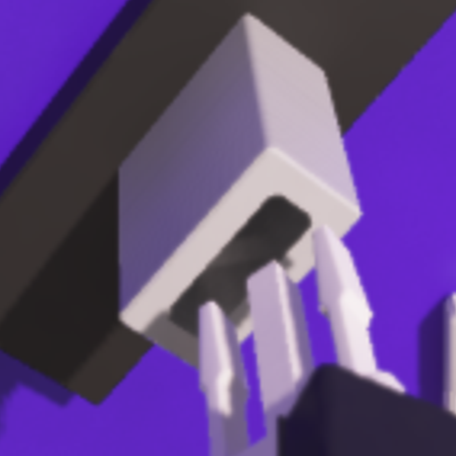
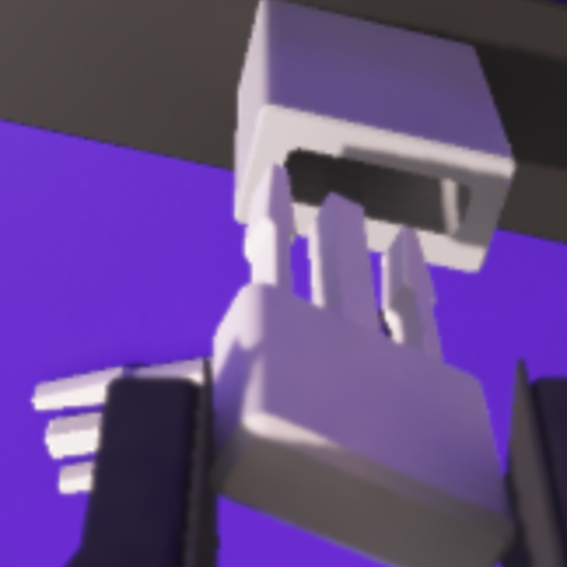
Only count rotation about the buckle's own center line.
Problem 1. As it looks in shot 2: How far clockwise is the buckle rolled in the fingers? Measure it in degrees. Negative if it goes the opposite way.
28

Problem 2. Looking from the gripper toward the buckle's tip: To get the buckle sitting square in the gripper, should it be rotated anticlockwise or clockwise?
Anticlockwise

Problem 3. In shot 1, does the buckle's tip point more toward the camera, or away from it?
Away

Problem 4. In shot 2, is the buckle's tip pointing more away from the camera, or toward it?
Away

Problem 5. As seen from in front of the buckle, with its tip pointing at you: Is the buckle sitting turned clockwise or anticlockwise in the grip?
Anticlockwise
